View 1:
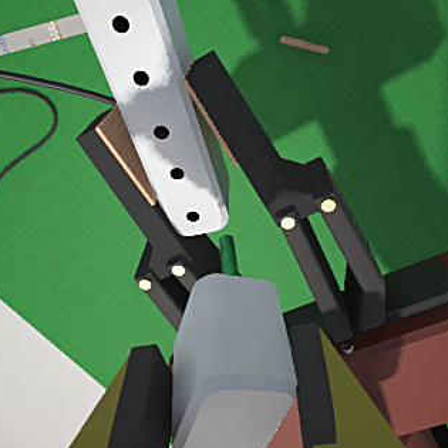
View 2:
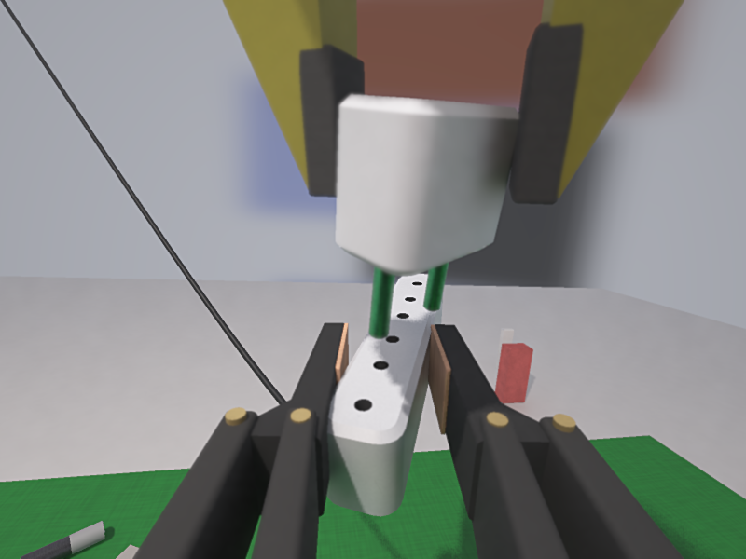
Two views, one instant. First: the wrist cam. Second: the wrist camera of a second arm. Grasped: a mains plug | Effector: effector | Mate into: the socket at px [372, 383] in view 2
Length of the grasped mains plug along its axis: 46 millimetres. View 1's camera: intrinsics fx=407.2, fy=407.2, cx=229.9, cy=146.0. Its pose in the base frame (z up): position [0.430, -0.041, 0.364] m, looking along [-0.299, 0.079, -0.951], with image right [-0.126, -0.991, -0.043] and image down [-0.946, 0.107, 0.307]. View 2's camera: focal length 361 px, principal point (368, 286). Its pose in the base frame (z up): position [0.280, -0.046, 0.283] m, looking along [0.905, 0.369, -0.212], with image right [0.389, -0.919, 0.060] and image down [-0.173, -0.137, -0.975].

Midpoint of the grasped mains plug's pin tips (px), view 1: (217, 262)
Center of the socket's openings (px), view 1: (185, 196)
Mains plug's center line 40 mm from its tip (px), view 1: (230, 398)
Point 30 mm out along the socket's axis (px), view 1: (173, 256)
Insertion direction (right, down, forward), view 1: [0.02, -0.48, 0.88]
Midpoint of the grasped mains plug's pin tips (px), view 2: (406, 320)
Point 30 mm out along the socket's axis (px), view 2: (371, 289)
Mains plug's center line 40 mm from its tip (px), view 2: (431, 140)
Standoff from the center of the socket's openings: 26.6 mm
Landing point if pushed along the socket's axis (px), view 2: (404, 409)
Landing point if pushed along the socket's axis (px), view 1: (221, 208)
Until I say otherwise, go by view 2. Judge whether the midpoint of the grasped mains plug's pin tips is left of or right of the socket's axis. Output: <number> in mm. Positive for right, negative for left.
8.8
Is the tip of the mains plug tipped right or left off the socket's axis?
Left
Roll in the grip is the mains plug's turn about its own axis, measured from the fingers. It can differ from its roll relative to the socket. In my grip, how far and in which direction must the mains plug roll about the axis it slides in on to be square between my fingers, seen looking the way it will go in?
29° counterclockwise
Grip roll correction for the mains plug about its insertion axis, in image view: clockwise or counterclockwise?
counterclockwise
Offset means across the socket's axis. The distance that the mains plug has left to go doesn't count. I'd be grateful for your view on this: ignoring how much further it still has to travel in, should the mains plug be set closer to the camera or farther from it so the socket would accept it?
farther
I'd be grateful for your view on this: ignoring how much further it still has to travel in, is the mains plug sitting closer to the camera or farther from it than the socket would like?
closer
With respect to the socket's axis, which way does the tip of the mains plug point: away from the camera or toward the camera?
Away
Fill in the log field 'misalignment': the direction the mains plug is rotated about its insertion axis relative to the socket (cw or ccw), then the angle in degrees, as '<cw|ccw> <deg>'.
cw 30
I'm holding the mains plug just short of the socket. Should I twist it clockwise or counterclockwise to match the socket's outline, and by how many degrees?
Counterclockwise, 30 degrees.
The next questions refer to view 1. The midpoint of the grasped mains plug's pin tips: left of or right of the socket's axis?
Right
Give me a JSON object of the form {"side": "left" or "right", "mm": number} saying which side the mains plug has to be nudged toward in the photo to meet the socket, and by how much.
{"side": "left", "mm": 13.2}
